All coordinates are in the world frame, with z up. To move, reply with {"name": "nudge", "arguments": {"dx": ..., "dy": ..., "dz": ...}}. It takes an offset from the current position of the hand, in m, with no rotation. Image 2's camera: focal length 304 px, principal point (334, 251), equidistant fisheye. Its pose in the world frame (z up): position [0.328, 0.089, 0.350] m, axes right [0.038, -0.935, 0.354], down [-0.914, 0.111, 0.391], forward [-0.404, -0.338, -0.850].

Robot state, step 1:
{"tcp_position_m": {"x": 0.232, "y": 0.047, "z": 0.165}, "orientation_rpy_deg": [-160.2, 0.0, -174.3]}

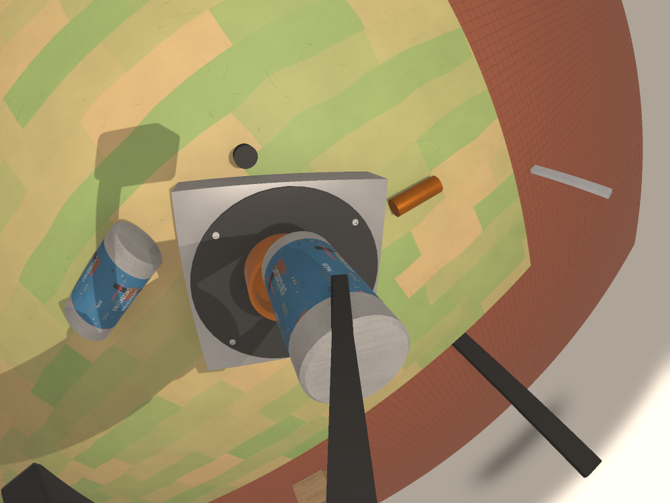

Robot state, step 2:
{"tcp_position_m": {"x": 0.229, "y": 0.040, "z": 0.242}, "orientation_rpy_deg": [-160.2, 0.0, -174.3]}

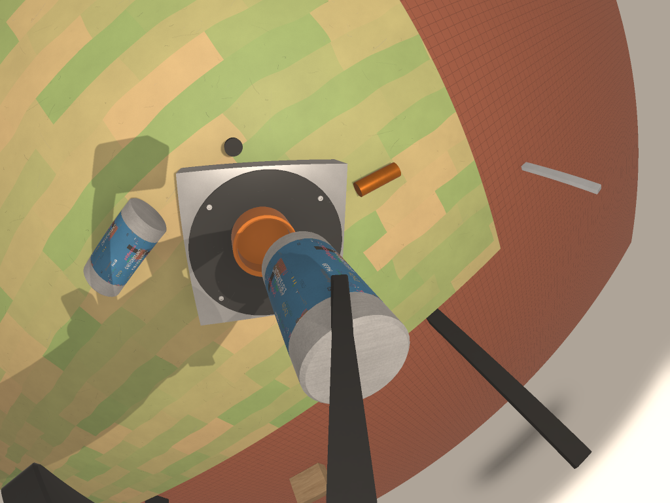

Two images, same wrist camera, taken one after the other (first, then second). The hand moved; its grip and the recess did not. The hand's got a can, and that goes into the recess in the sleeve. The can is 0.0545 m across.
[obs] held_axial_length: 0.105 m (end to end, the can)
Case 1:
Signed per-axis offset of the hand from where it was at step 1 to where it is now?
{"x": -0.003, "y": -0.007, "z": 0.077}
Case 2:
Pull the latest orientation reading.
[-160.2, 0.0, -174.3]
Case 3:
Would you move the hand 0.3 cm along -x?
{"name": "nudge", "arguments": {"dx": -0.003, "dy": 0.000, "dz": 0.000}}
